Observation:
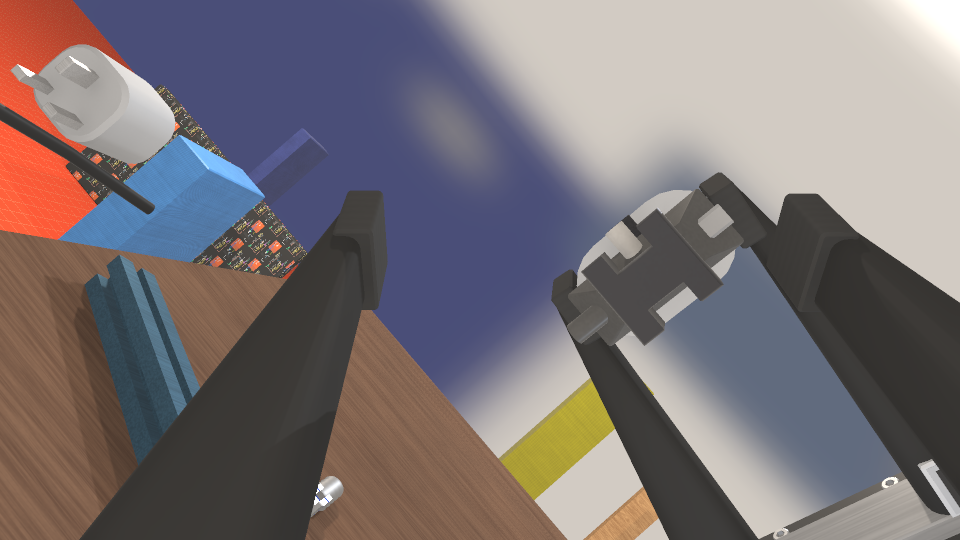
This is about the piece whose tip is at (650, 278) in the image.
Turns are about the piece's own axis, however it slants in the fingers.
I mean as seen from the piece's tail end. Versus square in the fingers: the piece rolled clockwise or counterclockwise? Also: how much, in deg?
clockwise, 7 degrees

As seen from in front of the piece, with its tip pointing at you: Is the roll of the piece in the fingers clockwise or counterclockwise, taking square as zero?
counterclockwise

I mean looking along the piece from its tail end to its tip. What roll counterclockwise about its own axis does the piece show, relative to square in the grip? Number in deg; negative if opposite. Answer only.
-7

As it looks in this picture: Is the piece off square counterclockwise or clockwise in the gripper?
counterclockwise
